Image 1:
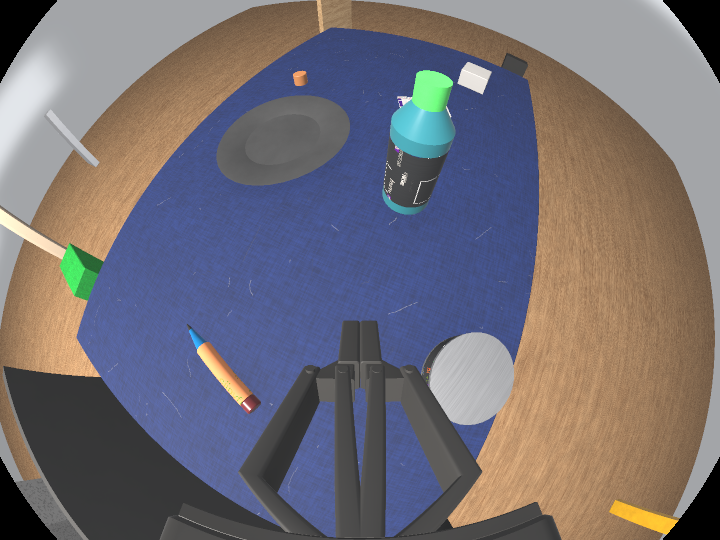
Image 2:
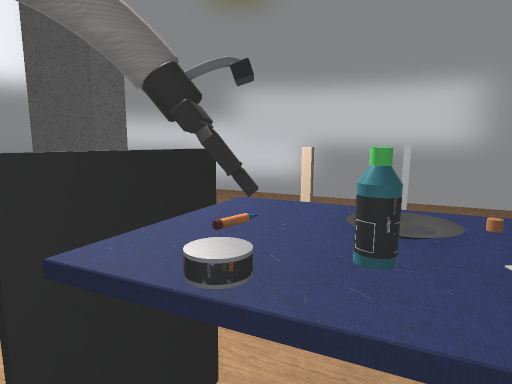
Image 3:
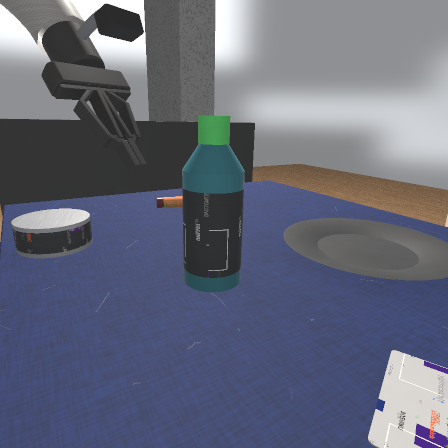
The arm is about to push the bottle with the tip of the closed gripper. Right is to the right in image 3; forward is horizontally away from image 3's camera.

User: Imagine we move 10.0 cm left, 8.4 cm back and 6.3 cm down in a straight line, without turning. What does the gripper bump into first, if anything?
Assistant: The can
